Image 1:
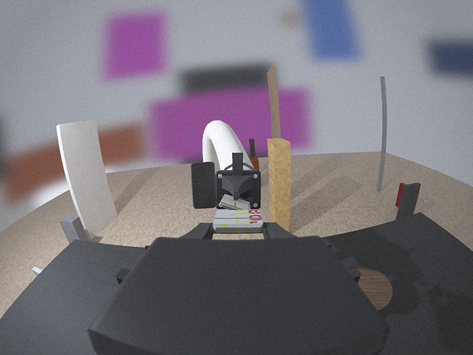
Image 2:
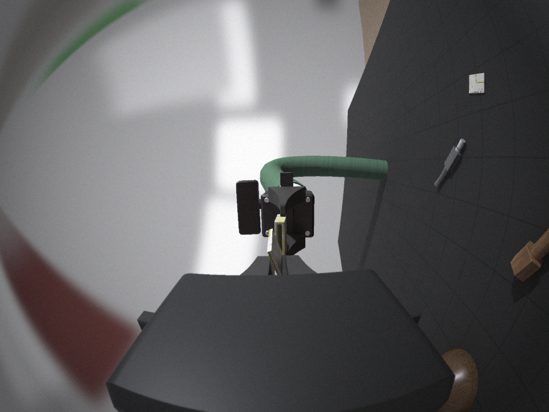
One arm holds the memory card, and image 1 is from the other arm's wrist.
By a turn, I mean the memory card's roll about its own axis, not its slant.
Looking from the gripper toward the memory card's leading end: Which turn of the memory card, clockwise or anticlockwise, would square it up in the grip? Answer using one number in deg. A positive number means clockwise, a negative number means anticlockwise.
+19.3
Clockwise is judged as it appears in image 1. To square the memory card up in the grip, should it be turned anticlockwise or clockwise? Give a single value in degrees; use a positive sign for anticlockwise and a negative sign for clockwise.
+19.3
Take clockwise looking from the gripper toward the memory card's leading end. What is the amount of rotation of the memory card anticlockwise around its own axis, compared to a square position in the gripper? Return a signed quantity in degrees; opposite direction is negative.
+19.3
